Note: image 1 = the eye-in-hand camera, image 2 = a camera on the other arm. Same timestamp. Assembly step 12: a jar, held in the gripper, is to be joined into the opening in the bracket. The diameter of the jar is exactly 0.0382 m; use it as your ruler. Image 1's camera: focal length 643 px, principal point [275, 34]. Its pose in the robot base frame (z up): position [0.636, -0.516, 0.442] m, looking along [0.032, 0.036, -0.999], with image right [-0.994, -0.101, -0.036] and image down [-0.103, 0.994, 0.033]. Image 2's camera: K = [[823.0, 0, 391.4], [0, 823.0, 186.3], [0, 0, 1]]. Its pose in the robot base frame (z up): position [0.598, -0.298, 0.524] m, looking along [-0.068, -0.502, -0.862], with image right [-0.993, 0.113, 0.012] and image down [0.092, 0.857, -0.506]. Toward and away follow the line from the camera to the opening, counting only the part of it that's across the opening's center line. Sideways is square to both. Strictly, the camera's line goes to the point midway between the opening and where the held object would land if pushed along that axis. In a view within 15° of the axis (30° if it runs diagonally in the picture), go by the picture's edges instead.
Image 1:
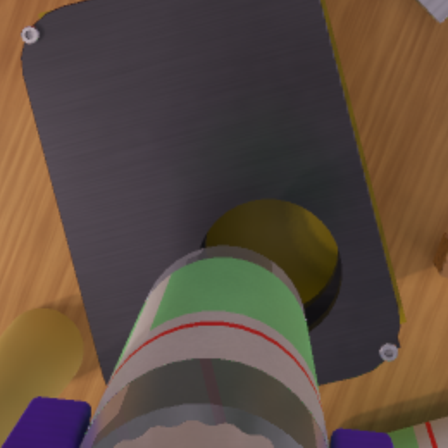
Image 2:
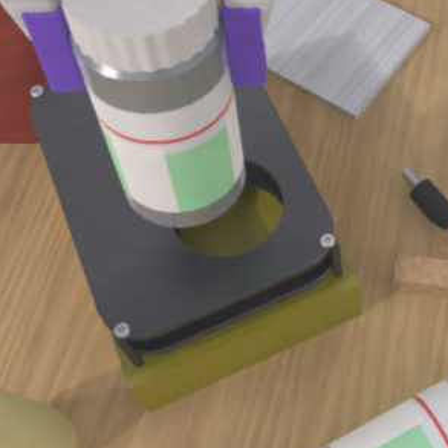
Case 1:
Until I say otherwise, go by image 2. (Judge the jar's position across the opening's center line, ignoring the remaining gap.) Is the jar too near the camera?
Yes
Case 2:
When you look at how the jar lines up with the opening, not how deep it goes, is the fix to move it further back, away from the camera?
Yes
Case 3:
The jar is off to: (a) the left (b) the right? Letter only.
a
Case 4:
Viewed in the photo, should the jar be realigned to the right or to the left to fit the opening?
Right
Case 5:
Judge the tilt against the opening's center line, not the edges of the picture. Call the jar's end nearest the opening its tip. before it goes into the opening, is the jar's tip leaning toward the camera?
yes
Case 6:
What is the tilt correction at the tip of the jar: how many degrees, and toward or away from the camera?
3° away from the camera
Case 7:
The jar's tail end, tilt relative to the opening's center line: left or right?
Right
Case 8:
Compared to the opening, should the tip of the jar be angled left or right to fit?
Right.
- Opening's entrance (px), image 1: [268, 271]
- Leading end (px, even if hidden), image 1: [223, 325]
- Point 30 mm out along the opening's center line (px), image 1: [262, 324]
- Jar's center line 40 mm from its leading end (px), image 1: [212, 423]
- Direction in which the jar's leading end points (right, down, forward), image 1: [-0.03, 0.03, 1.00]
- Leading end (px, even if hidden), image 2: [186, 180]
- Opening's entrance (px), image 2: [226, 206]
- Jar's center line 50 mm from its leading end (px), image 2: [160, 76]
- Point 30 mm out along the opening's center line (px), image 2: [211, 161]
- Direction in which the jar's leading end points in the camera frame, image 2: [-0.06, 0.57, 0.82]
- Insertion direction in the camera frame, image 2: [-0.01, 0.51, 0.86]
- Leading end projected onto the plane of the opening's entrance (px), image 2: [200, 217]
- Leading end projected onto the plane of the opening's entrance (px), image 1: [234, 280]
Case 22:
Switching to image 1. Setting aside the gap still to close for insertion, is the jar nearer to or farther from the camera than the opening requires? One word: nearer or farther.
farther
